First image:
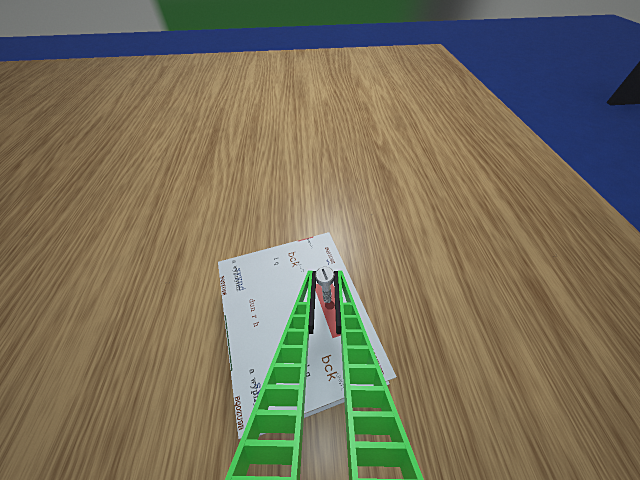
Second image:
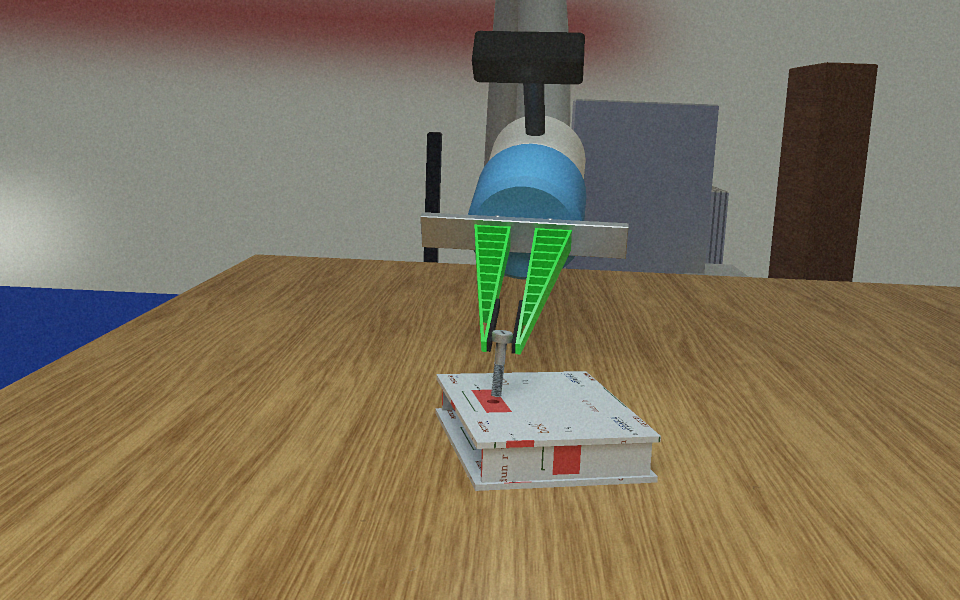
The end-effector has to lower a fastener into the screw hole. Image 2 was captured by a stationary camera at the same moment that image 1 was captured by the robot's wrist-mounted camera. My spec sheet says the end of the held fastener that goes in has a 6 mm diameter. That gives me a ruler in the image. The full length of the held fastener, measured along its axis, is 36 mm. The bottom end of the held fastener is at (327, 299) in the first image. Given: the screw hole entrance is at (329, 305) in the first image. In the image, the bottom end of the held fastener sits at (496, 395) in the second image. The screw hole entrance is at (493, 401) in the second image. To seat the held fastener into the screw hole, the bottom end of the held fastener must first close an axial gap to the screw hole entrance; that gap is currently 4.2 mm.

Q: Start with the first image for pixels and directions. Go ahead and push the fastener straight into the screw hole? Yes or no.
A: No. Tilt the fastener's top 3 degrees right, pivoting on its lower end. Move the fastener 1.7 mm right and 2.1 mm closer to the camera. Then slide it straight in.
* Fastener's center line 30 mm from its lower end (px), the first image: (325, 278)
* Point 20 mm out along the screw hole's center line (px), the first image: (330, 291)
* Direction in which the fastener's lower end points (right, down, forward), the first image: [0.07, 0.60, 0.80]
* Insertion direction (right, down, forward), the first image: [0.01, 0.62, 0.79]
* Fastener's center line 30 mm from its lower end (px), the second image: (501, 342)
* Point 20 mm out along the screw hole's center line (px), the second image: (494, 366)
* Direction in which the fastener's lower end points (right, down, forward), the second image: [-0.10, 0.98, 0.18]
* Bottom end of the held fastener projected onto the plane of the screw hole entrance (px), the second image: (495, 403)
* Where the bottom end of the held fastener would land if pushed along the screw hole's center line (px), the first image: (327, 302)
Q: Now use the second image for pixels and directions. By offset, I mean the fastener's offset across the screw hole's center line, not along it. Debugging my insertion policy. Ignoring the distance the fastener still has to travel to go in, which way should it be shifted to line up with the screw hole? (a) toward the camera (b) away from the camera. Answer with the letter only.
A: b
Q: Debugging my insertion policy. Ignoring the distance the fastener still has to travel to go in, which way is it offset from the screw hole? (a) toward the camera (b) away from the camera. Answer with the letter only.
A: a
